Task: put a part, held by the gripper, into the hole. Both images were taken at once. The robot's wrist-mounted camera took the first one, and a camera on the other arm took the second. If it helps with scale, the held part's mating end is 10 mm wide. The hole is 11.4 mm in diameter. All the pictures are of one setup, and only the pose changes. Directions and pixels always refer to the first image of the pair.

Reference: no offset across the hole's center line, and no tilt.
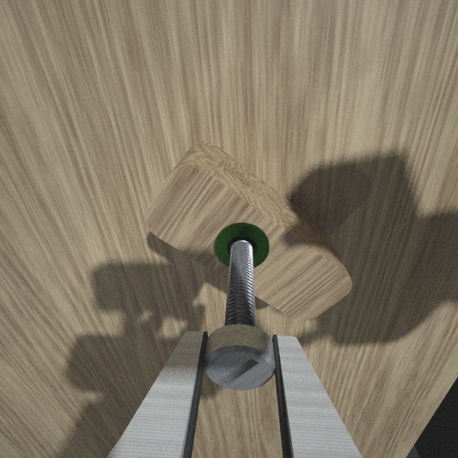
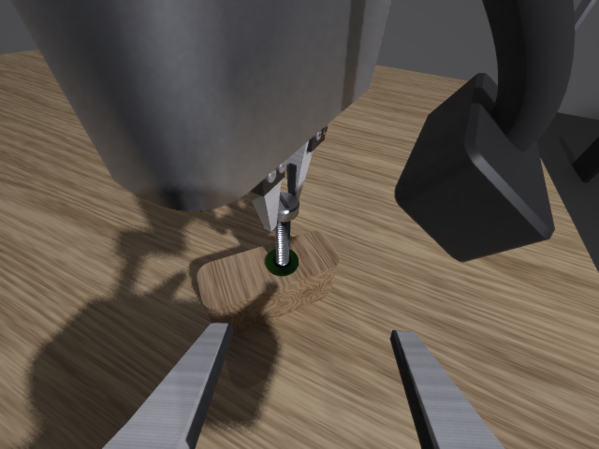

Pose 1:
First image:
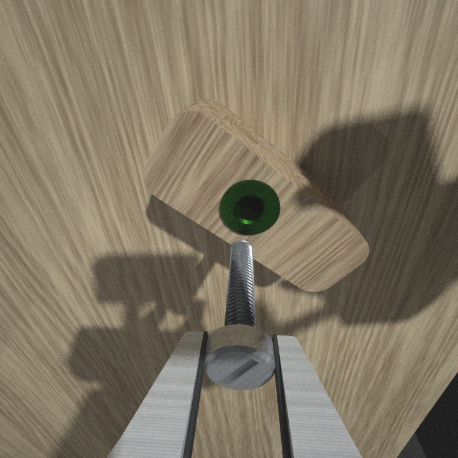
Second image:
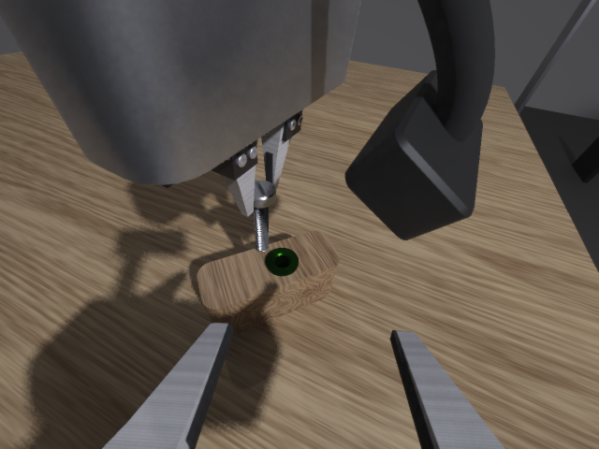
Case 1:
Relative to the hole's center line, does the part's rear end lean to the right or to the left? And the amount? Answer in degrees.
0°

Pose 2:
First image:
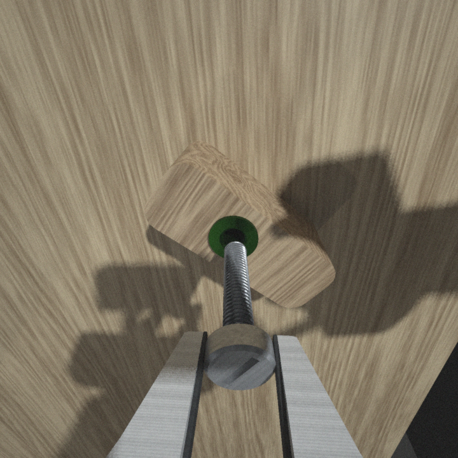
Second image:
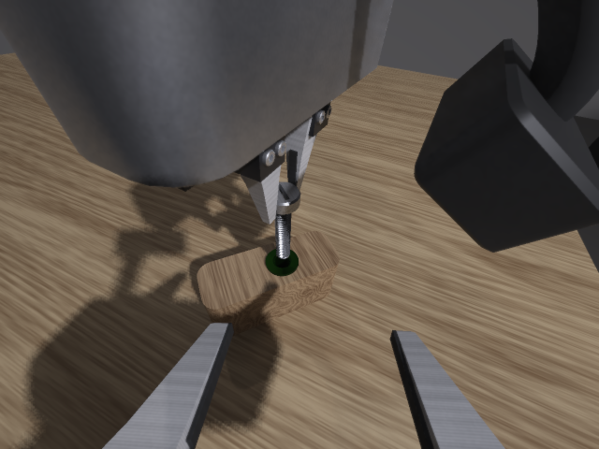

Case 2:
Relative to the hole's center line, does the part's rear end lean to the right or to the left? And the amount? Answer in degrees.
right, 3°

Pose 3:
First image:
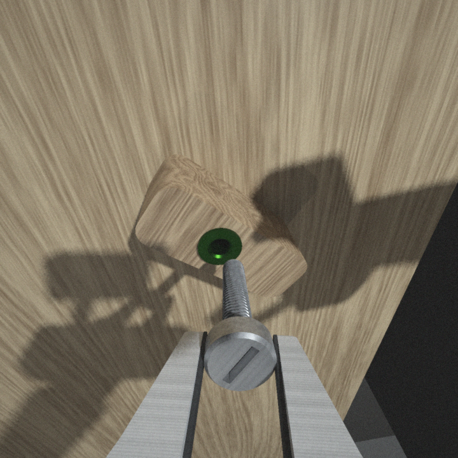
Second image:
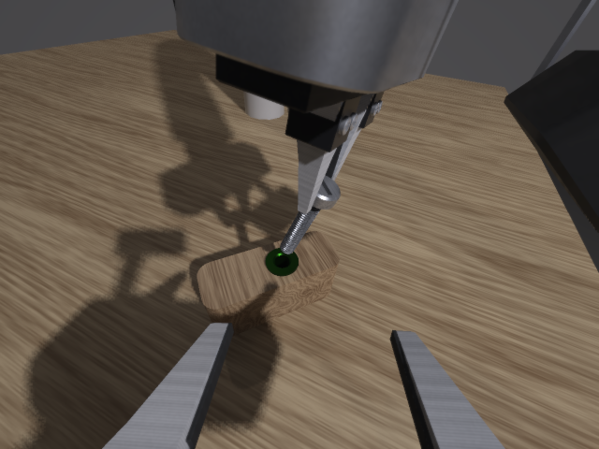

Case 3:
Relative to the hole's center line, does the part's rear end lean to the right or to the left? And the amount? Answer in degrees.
left, 3°

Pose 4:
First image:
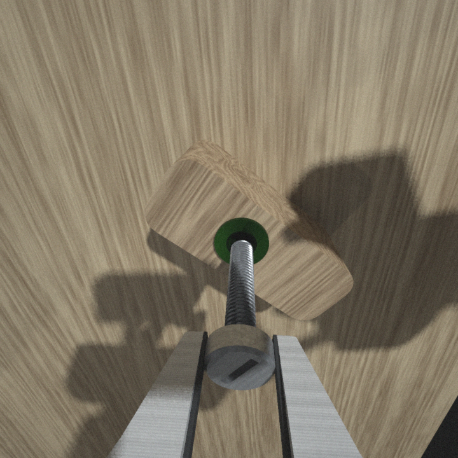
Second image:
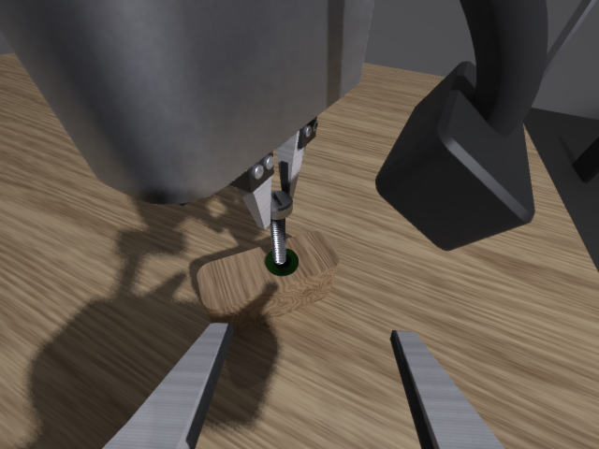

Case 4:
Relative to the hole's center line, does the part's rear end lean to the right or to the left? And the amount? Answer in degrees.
0°

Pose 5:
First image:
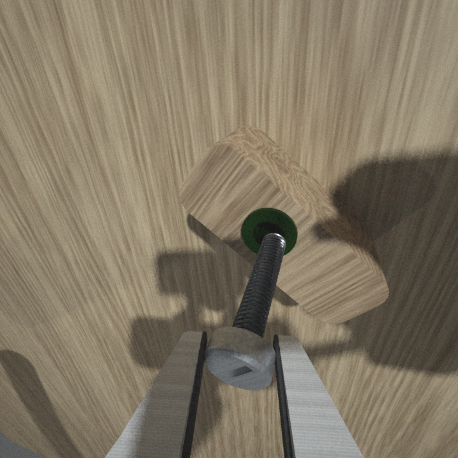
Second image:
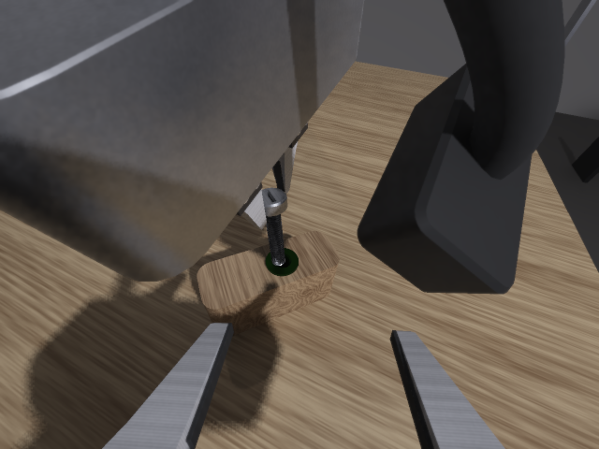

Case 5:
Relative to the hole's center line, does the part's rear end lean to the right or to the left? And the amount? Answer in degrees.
0°
